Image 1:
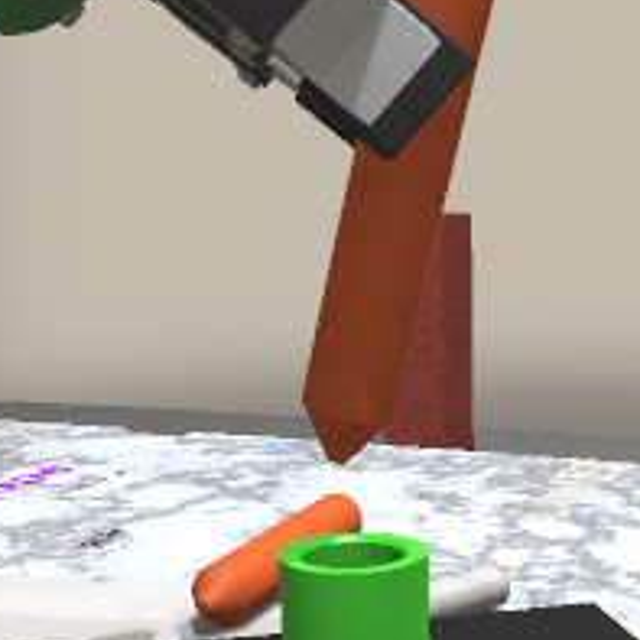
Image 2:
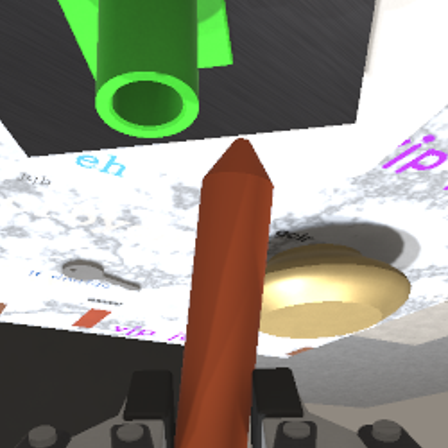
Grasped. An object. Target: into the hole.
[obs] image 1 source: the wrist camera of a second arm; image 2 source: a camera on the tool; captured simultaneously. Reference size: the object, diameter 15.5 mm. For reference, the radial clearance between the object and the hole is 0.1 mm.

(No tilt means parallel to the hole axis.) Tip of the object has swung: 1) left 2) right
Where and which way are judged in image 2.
2
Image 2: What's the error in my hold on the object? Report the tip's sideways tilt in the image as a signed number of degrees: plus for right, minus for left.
7°
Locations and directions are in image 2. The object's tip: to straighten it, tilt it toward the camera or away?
Away, by 13°.
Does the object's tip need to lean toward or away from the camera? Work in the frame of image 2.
It needs to lean away from the camera.
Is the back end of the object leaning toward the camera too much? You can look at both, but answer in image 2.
No
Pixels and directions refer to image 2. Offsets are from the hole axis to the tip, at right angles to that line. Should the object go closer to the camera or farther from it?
Farther
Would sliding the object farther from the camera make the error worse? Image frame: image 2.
No
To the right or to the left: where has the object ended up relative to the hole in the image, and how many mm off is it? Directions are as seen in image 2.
To the right, 20.5 mm
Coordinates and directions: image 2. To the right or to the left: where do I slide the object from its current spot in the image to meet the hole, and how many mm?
To the left, 20.5 mm
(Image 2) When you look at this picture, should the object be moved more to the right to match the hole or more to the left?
left
